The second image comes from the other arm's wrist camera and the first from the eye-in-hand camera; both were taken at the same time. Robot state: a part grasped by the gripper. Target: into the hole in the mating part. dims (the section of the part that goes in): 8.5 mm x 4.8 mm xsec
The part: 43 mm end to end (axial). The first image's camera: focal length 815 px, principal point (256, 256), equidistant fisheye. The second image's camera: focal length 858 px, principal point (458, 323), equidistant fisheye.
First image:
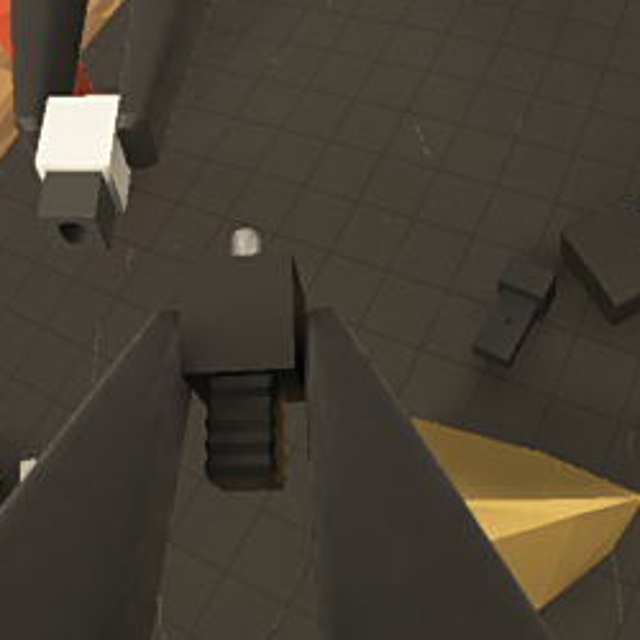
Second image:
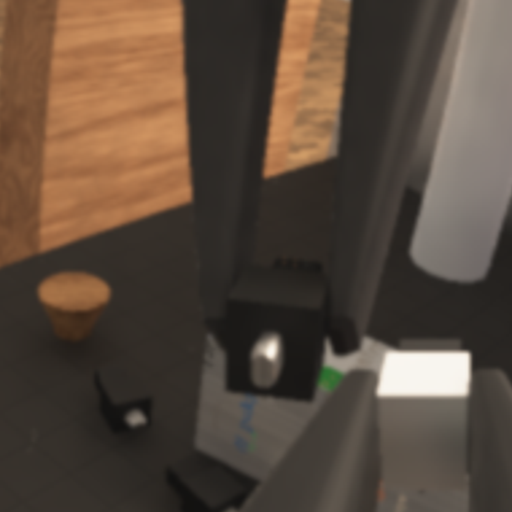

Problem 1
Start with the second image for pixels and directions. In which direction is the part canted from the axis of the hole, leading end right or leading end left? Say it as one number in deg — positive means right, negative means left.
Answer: +2
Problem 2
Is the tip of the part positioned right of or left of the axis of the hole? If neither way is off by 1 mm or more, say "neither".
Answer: Left
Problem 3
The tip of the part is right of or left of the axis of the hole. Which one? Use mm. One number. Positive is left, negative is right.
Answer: +29.2
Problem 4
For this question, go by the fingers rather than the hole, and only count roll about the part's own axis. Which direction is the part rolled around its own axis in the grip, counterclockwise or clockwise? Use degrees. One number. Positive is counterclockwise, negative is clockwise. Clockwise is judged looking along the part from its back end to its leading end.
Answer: +8
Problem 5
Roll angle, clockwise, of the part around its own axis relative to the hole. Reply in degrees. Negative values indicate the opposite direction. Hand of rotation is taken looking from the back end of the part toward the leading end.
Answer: -8
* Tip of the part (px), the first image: (247, 237)
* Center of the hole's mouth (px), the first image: (75, 233)
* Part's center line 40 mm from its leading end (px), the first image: (246, 466)
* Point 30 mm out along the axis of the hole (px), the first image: (54, 396)
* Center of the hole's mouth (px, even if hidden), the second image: (431, 375)
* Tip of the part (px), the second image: (262, 370)
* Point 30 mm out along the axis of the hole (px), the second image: (438, 312)
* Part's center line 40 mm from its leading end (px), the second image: (296, 291)
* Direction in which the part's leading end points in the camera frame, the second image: [0.02, 0.39, -0.92]
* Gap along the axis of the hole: 0.2 mm
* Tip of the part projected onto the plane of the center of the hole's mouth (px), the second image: (262, 371)
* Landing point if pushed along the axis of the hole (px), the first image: (247, 236)
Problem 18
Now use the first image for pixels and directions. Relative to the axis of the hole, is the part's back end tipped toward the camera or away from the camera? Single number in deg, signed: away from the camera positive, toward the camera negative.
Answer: -1
